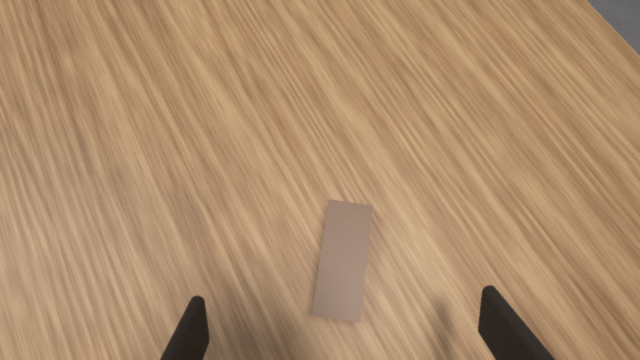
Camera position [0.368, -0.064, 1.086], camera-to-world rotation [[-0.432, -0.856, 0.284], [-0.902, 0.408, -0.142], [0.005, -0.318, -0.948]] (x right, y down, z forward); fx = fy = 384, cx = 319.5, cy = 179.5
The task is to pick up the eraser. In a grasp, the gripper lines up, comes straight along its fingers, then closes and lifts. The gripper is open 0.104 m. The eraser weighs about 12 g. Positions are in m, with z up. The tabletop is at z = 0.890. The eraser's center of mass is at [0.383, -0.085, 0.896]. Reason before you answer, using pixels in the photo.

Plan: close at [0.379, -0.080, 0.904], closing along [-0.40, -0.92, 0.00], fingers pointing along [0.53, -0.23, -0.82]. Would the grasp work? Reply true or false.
Open fingertips: [225, 275] and [449, 267]
Their height above the table: 0.014 m
Way in: clear.
The fingers overlap it by 0.005 m from their tips.
Width at the pads: 0.022 m
Once gripped, the pads press on it about 15° from head-on.
Weight: about 12 g
Center of mass: [342, 259]
The pads can hold that.
Answer: true
